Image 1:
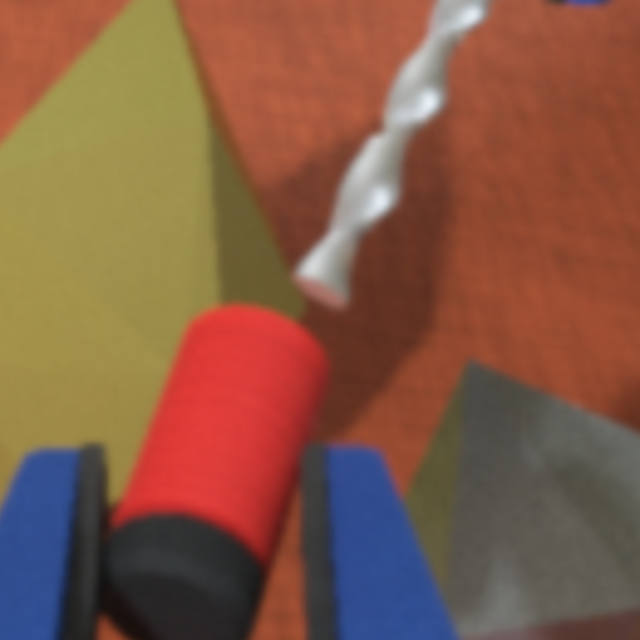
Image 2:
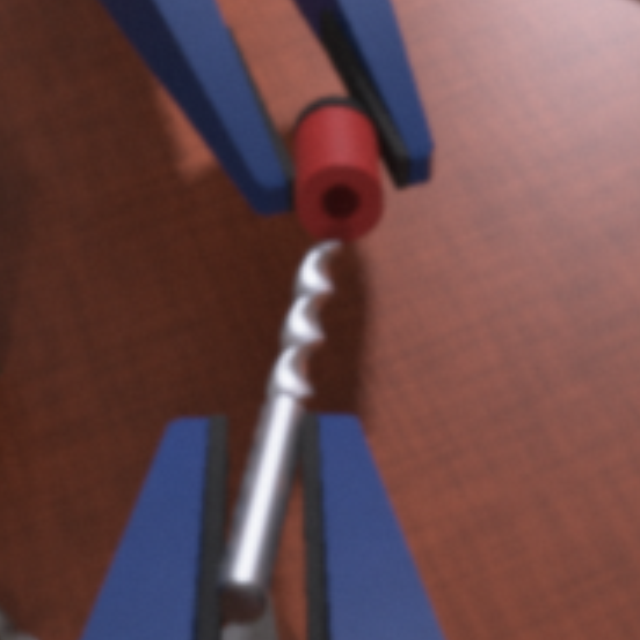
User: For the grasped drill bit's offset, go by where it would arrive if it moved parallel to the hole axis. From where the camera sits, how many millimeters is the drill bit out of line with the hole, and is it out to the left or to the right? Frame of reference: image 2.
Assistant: 3 mm, to the left
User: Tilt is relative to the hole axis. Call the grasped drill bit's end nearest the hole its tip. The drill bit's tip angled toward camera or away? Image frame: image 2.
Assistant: away
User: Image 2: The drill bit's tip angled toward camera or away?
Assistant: away
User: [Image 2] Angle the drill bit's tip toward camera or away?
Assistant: toward
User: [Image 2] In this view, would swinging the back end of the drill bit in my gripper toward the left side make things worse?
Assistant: Yes
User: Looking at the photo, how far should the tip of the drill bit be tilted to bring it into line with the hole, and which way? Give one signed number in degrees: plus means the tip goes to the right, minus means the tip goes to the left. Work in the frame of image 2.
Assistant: -8°
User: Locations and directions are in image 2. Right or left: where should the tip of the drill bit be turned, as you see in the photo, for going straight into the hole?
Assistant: left
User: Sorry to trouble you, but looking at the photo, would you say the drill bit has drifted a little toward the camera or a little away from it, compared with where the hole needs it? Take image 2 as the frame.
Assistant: away
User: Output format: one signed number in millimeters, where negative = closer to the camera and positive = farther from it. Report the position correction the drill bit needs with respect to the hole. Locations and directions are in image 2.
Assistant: -2
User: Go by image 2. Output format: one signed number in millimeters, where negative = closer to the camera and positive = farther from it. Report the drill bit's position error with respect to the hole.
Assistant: 2
